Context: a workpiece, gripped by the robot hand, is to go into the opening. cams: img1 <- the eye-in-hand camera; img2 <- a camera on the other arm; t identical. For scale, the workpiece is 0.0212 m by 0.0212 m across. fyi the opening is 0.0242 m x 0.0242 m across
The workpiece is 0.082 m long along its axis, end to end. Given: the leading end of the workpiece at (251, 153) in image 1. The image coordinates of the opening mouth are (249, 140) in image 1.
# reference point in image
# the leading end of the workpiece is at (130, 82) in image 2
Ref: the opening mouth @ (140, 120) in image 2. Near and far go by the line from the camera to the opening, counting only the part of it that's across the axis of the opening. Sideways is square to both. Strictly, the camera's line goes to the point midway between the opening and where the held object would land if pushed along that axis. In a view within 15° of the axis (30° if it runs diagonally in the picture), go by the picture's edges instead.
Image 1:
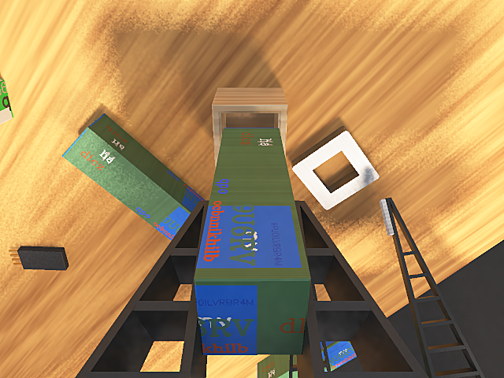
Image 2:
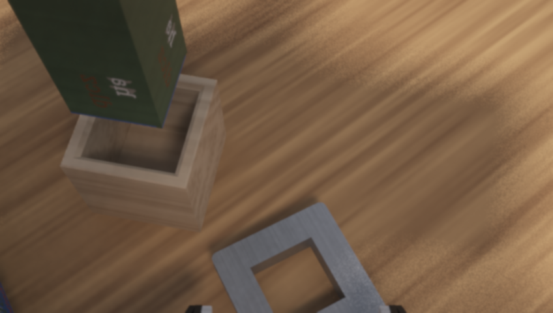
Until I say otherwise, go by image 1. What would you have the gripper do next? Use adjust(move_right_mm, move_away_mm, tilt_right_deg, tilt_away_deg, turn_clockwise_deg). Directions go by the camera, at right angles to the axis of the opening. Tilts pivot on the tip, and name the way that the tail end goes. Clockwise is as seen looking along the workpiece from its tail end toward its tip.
adjust(-0.7, 1.0, 0, 0, 0)
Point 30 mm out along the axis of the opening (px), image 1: (249, 170)
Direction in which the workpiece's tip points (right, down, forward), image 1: [0.00, -0.48, 0.87]
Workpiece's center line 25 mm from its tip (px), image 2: (104, 10)
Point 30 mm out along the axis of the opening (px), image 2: (112, 48)
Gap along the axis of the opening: 16.0 mm
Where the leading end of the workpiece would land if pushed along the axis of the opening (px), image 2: (144, 117)
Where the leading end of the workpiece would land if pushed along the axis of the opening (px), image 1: (251, 138)
